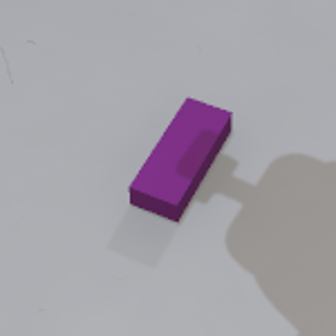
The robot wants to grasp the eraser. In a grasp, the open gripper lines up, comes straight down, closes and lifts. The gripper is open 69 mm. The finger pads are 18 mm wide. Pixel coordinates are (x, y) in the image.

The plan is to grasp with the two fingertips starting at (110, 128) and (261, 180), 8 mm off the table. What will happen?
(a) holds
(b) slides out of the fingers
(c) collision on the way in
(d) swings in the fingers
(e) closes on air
a
